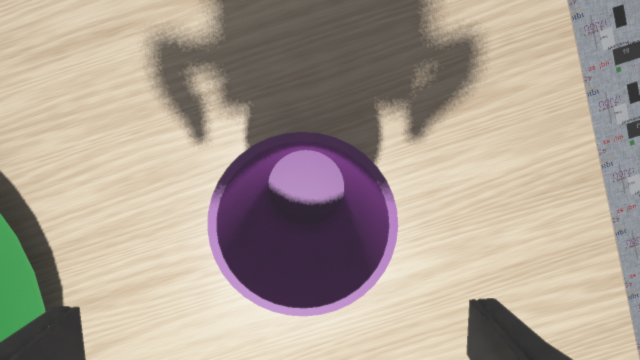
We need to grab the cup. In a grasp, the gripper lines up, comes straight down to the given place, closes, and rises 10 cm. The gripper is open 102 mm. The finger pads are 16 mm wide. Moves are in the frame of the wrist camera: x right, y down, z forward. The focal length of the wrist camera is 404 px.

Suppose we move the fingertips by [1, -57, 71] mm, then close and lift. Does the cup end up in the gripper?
No

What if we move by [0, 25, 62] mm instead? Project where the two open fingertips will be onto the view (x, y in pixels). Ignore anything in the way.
[170, 337] and [413, 332]

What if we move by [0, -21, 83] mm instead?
[187, 222] and [403, 218]

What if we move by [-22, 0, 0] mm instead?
[2, 334] and [387, 326]

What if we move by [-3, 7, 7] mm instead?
[88, 348] and [448, 340]
